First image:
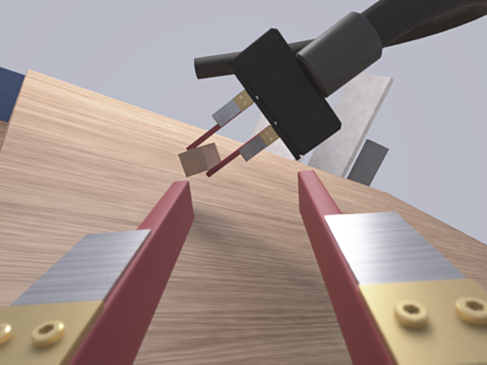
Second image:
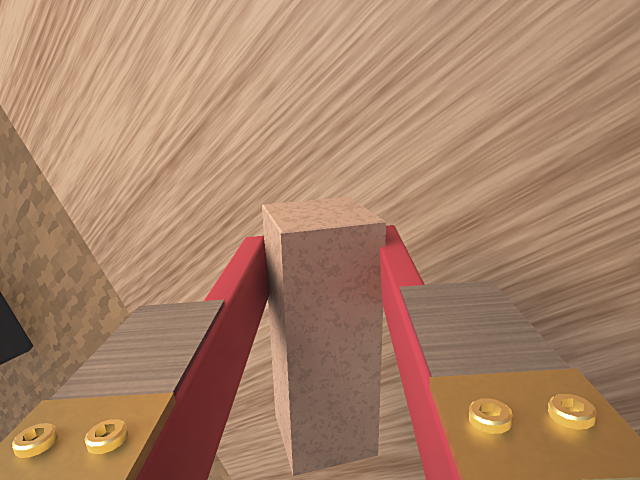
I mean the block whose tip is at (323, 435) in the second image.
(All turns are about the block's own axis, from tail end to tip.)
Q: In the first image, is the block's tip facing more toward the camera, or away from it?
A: toward
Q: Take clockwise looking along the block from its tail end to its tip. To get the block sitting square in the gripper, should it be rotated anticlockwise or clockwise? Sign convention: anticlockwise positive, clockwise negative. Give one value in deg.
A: -18
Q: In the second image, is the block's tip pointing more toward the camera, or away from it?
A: away
